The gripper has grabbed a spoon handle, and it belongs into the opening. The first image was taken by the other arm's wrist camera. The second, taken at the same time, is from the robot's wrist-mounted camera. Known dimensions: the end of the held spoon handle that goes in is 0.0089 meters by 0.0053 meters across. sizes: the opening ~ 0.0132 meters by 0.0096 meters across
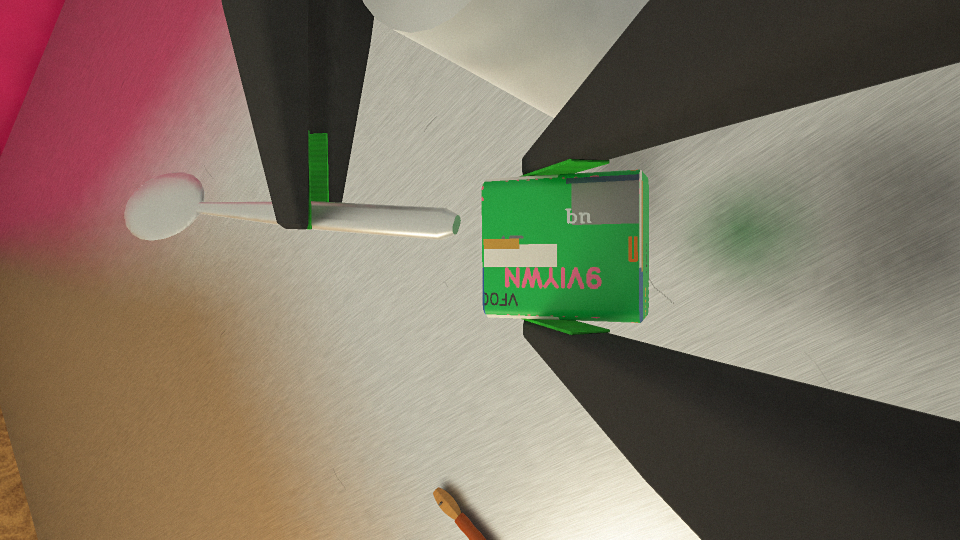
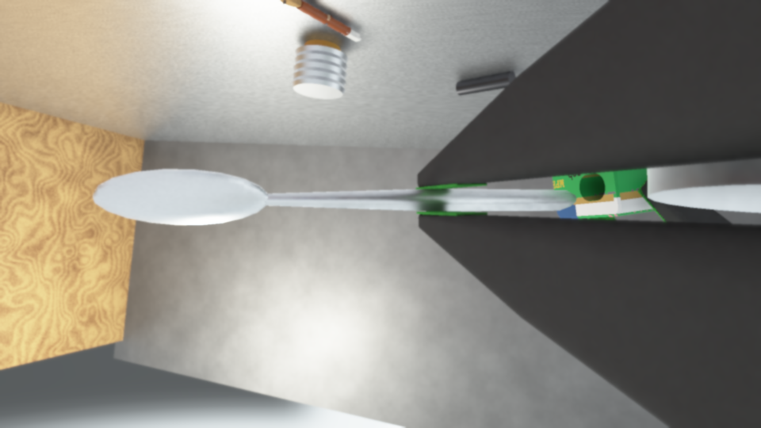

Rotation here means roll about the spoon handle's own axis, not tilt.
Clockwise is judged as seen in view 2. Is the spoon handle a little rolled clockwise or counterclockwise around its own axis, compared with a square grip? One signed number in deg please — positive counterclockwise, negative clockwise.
28.0

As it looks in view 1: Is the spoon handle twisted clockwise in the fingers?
yes
